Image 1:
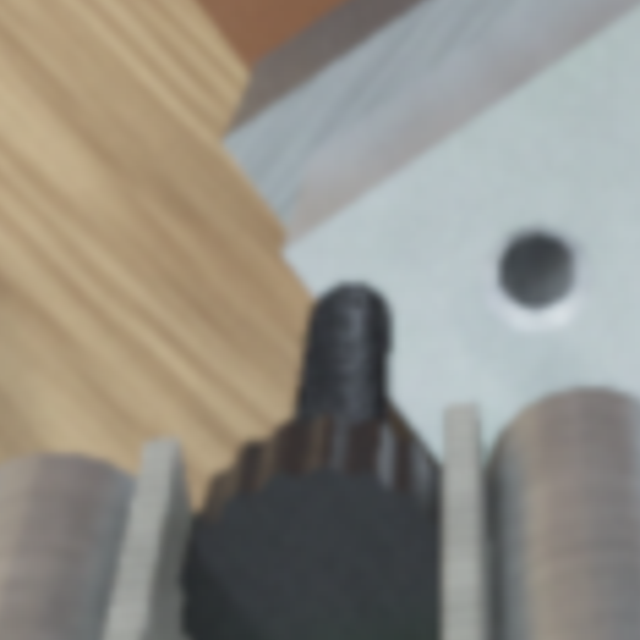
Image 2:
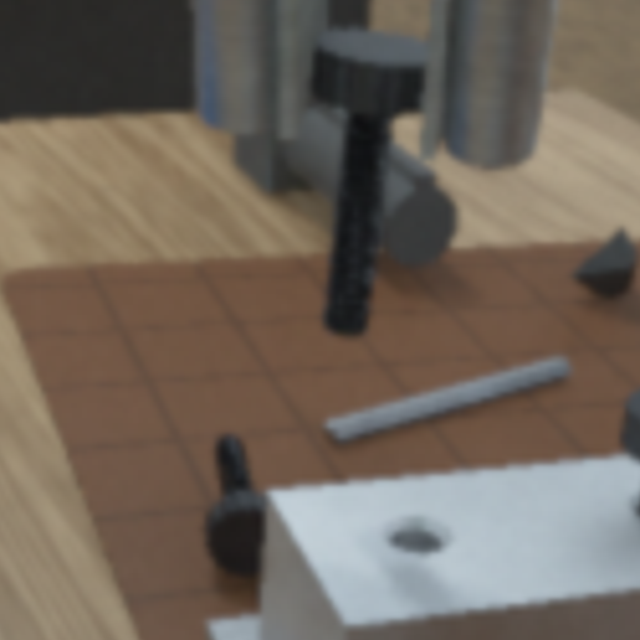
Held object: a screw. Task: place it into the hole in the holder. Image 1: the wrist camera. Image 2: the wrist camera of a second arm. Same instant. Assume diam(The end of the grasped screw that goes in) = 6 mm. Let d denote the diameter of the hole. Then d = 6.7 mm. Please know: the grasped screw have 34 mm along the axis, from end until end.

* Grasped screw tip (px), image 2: [344, 327]
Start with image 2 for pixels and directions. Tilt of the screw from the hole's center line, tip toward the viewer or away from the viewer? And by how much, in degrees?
0°
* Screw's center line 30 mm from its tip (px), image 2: [373, 82]
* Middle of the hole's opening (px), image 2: [417, 534]
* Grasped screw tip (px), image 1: [351, 320]
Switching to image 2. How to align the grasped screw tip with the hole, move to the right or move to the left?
Right
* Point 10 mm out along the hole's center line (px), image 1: [540, 330]
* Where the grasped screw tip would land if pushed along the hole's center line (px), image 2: [330, 488]
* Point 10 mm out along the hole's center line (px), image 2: [425, 463]
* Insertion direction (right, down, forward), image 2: [-0.09, 0.86, 0.51]
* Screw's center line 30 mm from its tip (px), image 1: [324, 557]
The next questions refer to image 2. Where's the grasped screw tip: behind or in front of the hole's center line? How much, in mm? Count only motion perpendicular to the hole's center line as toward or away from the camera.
Behind, 9.2 mm
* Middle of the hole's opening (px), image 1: [537, 277]
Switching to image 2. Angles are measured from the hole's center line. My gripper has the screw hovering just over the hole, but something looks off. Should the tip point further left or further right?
Further right.
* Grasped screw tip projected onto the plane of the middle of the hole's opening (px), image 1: [372, 202]
